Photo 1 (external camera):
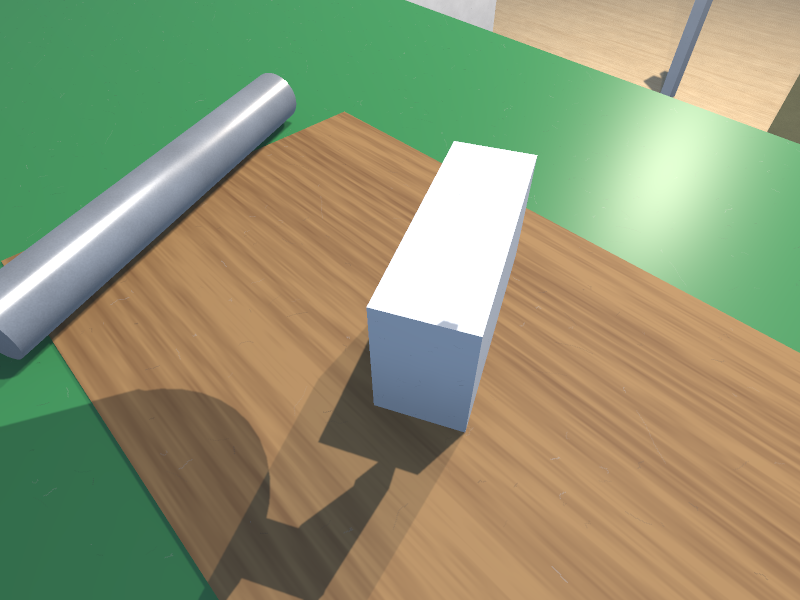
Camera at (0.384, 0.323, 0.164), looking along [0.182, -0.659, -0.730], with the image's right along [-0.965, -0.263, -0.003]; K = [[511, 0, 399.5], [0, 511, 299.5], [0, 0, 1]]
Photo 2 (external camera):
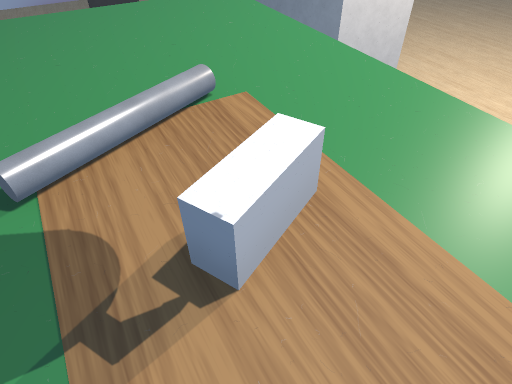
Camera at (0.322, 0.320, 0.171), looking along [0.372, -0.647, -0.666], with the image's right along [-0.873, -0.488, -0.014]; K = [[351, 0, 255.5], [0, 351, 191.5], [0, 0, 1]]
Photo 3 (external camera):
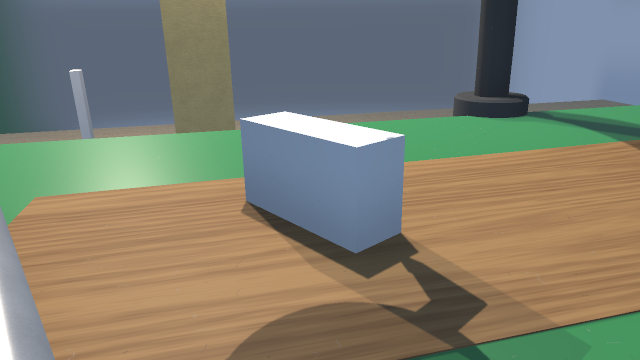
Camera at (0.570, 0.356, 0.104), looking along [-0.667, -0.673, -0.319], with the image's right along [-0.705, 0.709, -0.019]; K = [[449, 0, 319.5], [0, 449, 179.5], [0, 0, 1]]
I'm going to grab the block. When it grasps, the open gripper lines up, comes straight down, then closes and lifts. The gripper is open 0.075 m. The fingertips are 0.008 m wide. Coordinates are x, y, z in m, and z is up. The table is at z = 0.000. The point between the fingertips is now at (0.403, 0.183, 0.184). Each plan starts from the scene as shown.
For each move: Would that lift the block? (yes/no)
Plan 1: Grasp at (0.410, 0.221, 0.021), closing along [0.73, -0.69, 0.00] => no
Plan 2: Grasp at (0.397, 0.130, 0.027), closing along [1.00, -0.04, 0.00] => yes
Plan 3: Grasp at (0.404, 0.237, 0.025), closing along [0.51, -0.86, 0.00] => no
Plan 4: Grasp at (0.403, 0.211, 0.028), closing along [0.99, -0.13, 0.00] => yes
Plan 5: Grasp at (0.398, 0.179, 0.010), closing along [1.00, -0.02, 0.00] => yes
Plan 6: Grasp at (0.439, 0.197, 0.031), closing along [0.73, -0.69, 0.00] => no
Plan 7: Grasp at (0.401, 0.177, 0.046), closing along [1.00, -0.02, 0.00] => yes
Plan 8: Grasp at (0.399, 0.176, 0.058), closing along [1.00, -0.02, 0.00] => no
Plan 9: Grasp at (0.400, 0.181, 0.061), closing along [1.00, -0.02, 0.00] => no
